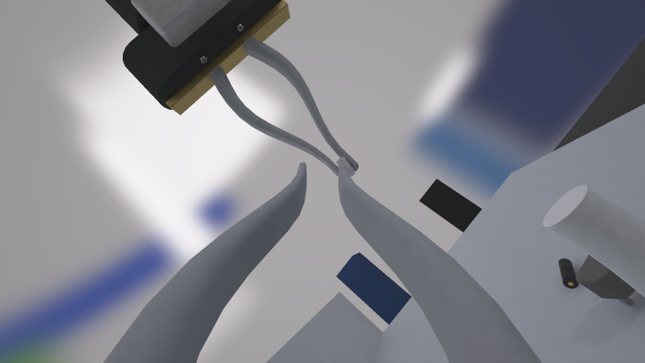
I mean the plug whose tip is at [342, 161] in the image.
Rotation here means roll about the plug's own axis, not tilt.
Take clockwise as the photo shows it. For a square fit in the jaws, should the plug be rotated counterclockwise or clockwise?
Counterclockwise
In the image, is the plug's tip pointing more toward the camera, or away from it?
Toward
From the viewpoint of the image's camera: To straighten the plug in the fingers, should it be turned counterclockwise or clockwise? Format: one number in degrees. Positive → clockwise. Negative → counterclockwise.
-11.1
